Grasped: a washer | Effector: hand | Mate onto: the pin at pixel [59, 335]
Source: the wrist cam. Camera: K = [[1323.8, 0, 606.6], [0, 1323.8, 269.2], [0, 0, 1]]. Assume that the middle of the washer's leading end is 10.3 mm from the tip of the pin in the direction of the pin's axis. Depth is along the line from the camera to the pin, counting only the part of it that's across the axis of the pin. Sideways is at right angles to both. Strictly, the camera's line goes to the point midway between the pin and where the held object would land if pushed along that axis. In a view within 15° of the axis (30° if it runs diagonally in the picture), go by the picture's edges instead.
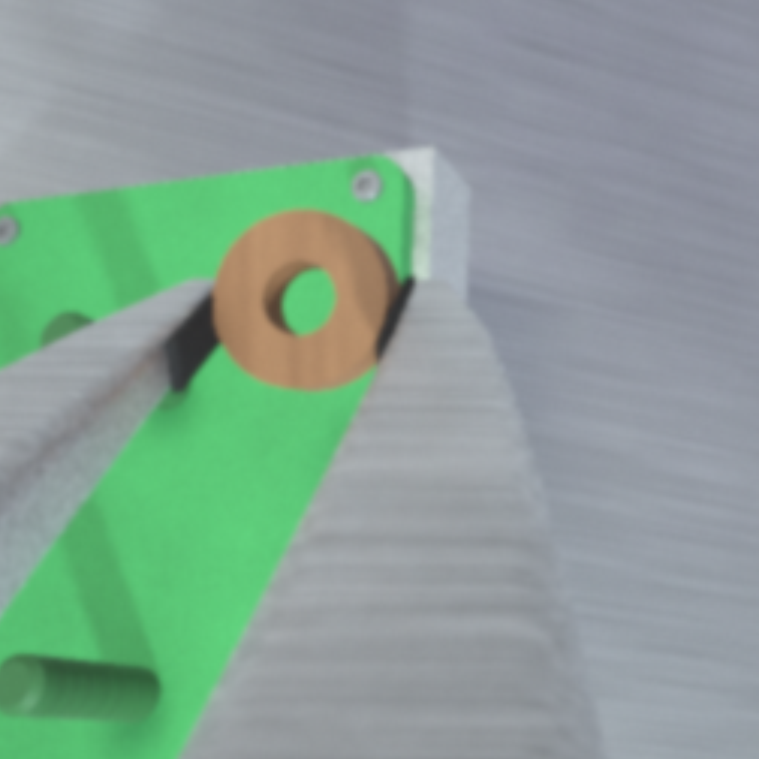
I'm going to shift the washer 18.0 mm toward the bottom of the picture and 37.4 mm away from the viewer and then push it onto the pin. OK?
No. Tilt the washer's back end 7° toward the top of the picture and 13° away from the viewer, pivoting on its leading end. Then make that move, and slide it straight on.
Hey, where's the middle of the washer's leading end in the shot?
(318, 304)
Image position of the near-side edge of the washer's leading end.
(392, 342)
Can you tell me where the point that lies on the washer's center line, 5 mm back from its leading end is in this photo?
(303, 299)
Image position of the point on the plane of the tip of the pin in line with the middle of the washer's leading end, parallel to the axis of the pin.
(356, 331)
